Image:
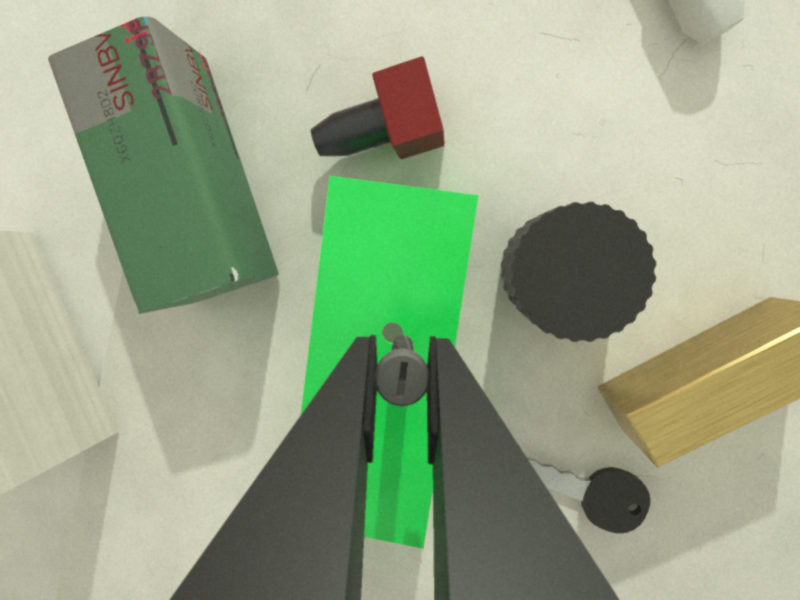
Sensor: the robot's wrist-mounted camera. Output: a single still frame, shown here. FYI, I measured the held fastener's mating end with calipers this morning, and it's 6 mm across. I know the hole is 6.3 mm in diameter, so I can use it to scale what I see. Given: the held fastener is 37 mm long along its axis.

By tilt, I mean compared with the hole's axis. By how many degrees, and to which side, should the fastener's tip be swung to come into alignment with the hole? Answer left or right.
6 degrees, right

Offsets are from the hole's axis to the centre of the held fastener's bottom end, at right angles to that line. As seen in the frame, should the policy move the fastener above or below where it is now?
Above

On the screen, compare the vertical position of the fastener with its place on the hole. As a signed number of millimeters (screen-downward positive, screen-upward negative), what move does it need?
-3 mm

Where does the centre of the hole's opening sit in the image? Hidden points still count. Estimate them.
(392, 333)

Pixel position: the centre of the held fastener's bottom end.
(402, 344)

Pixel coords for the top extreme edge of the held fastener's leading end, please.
(402, 334)

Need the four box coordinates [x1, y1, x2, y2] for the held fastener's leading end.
[392, 334, 413, 354]

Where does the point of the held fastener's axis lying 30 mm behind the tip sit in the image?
(402, 371)

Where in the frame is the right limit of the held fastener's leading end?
(413, 344)

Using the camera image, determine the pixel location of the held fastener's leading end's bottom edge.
(402, 355)

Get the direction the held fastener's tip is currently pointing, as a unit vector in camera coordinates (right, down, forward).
[0.01, -0.10, 1.00]

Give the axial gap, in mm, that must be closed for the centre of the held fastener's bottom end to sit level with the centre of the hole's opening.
Hard to tell when looking along the axis: roughly 0 to 15 mm. A look from the side would settle it.

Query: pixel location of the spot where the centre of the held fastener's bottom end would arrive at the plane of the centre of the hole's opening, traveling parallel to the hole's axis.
(404, 342)
